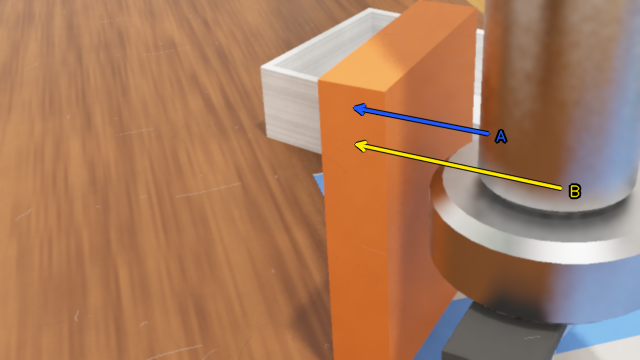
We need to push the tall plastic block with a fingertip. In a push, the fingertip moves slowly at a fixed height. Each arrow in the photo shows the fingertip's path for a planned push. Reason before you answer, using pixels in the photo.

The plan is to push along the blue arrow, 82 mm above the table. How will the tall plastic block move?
Center of mass: (404, 195)
Path: (487, 133) to (355, 108)
The push is 82 mm up, and the edge of the base is 10 mm past the center of mass.
Tipping takes table friction over about 0.1, and most tables have more.
Answer: It starts to tip over.
